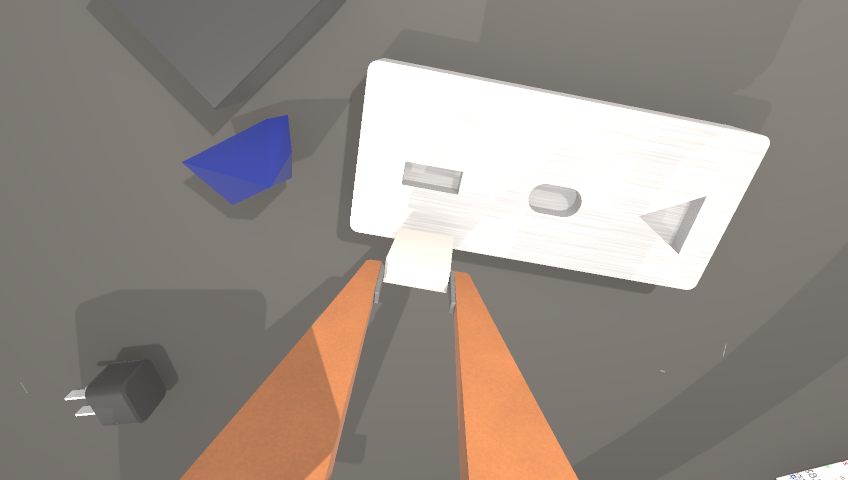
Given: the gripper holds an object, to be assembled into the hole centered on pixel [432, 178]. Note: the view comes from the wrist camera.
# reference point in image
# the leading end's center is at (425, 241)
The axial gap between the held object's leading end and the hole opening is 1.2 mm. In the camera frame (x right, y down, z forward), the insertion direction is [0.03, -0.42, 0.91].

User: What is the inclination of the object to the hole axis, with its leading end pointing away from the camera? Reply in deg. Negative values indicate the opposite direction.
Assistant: 3
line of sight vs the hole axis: 17°
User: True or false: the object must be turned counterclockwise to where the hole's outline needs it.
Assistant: False
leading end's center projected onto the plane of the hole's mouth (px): (425, 240)
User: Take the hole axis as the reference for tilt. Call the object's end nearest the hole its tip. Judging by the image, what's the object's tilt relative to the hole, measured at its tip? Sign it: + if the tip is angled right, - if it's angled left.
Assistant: 4°
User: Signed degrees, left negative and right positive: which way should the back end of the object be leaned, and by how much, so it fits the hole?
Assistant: +4°
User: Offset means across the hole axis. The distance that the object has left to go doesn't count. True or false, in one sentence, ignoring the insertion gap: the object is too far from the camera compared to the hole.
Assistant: True, it is too far from the camera.
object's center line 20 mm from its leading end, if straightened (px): (424, 261)
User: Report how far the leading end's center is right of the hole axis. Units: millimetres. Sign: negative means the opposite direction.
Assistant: -1.3
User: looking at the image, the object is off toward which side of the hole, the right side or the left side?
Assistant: the left side
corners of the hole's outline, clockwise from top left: (405, 161), (463, 171), (458, 194), (401, 184)
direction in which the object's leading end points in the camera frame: [0.10, -0.36, 0.93]
